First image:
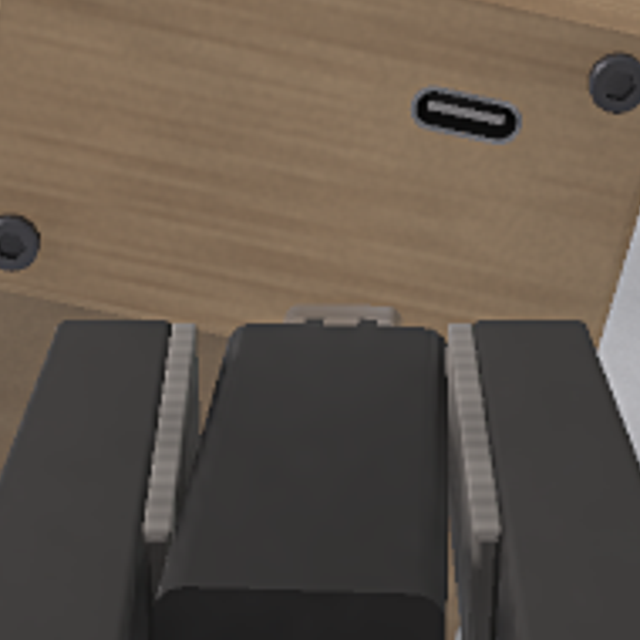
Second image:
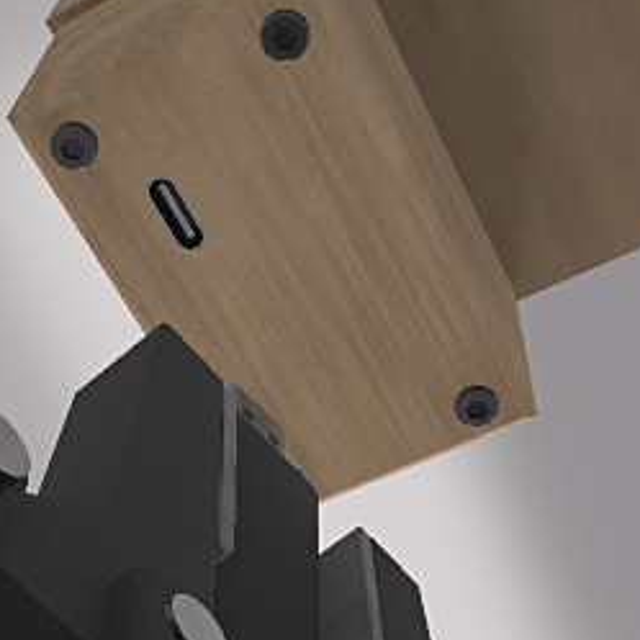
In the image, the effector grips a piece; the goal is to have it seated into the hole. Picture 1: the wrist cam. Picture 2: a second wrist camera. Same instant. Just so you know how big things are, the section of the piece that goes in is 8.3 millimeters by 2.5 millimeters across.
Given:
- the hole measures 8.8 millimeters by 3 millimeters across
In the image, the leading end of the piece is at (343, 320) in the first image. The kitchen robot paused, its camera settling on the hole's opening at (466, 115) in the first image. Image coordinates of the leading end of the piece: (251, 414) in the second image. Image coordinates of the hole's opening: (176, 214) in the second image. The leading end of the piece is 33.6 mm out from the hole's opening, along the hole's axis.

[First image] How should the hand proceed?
Tilt the piece's tail end 3° right, pivoting on its tip. Twist it 12° clockwise, as seen from its tail end. Move the piece 10.8 mm right and 3.8 mm toward the camera. Then push it straight in.
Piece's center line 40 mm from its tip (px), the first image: (301, 617)
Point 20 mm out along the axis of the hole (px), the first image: (481, 191)
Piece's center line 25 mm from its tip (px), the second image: (239, 594)
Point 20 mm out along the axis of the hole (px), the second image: (153, 297)
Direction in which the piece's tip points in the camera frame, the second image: [0.04, -0.61, 0.79]
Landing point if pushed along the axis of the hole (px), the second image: (272, 256)
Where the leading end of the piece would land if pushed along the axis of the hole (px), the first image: (344, 170)
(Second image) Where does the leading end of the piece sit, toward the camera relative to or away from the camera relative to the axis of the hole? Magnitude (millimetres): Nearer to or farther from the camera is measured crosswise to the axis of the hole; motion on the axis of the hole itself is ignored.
Away, 2.5 mm
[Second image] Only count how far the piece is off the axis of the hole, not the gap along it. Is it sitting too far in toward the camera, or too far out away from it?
Too far out away from it
